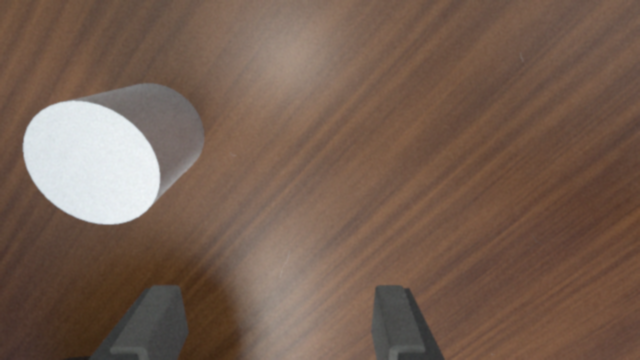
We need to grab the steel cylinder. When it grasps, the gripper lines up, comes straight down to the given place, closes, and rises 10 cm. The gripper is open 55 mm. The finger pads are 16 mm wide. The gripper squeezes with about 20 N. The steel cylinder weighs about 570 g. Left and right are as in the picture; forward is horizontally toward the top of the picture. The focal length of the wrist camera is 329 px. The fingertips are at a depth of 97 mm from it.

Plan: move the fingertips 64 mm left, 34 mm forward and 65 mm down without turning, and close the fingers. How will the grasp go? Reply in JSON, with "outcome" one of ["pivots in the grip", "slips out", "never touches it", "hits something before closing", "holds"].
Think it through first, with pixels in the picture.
Open fingertips: (77, 137) and (206, 138)
Their height above the table: 14 mm
Way in: clear.
The fingers overlap it by 35 mm from their tips.
Width at the pads: 43 mm
Once gripped, the pads press on it head-on.
Weight: about 570 g
Center of mass: (130, 146), 1 mm horizontally from the middle of where it's gripped
The pads can hold that.
Answer: {"outcome": "holds"}

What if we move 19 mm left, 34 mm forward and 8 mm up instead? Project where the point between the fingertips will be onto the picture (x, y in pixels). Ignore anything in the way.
(185, 221)

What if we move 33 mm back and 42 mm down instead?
(292, 295)

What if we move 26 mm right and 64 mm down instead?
(347, 208)

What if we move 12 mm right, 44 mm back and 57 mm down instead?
(318, 292)
